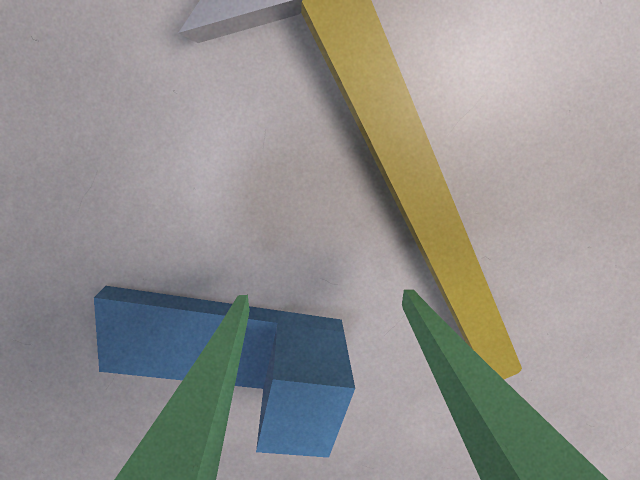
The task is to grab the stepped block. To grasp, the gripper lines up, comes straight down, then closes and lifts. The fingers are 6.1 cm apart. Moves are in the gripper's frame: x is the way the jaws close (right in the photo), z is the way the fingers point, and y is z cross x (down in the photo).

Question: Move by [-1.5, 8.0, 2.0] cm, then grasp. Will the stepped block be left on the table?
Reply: No

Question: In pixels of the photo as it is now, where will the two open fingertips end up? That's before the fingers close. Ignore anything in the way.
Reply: [239, 400] and [349, 394]

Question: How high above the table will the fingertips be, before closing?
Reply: 1.8 cm
